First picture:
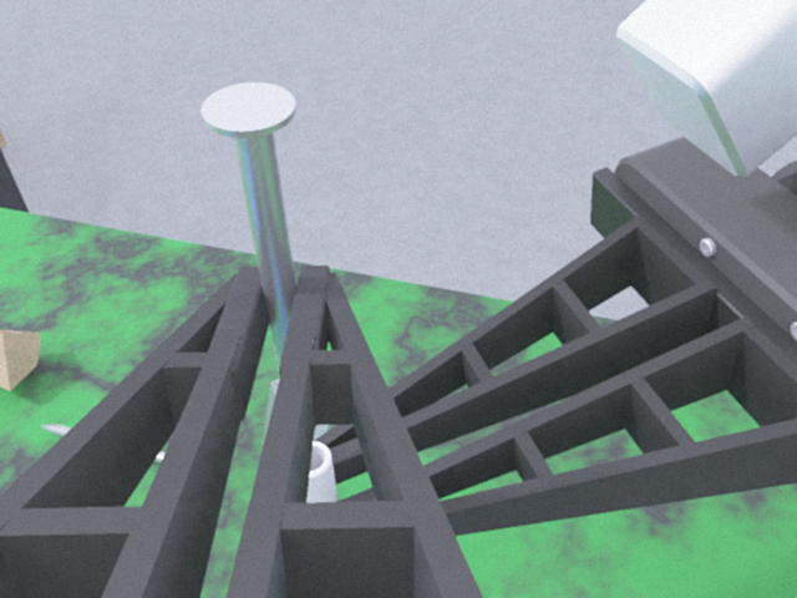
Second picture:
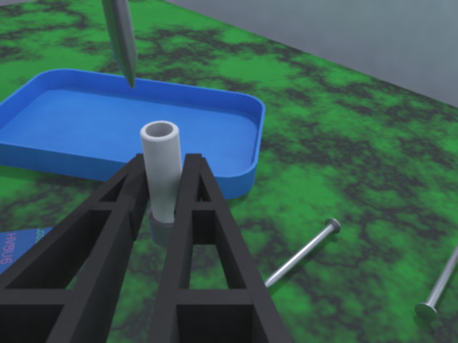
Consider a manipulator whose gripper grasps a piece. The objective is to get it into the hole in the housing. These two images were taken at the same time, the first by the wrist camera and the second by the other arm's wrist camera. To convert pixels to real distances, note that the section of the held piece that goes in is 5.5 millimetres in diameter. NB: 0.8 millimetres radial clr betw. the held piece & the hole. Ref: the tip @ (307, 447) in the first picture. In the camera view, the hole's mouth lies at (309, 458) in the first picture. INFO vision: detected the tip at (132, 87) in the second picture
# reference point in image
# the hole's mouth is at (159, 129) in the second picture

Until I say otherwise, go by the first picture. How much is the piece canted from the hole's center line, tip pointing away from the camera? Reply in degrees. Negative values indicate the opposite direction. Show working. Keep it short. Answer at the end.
If it were straight, the piece would be seen about 37° from end-on
It's seen about 34° from end-on
Its tail end leans 37 - 34 = 3° towards the camera, so its tip points away from the camera
Answer: +3
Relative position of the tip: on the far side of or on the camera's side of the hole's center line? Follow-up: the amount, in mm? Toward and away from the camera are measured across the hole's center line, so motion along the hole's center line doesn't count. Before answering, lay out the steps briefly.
The first picture: tip at (307, 447), hole at (309, 458)
The second picture: tip at (132, 87), hole at (159, 129)
Let g be the gap along the axis, d the offset away from the first picture's camera, and s the offset to the right in the first picture
s ≈ -0.1 mm
In the first picture it looks 2.3 mm out along the axis: 0.59 g + 0.81 d = 2.3
In the second picture it looks 10.5 mm out along the axis: 0.86 g - 0.16 d - 0.49 s = 10.5
Solving: g = 11.2 mm, d = -5.3 mm
Answer: camera's side, 5.3 mm
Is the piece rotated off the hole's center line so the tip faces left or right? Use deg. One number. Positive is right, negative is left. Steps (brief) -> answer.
Tip at (307, 447)
50 mm back along its center line: (276, 271)
If it were straight, that would be at (272, 262)
The difference has a component of 2.3 px right
At about 6.33 px/mm, that's 2.3 / 6.33 = 0.4 mm
Its tail end leans asin(0.4 / 50) = 0° that way
Answer: 0
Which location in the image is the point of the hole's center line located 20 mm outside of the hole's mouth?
(299, 401)
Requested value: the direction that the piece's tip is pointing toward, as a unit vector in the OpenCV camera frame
[0.00, 0.69, 0.72]
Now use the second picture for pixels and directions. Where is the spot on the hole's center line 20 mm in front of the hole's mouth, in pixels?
(150, 53)
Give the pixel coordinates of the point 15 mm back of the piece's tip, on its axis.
(119, 24)
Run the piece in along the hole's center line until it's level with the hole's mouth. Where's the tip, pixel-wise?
(138, 128)
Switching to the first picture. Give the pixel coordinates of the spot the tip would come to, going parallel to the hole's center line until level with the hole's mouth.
(312, 478)
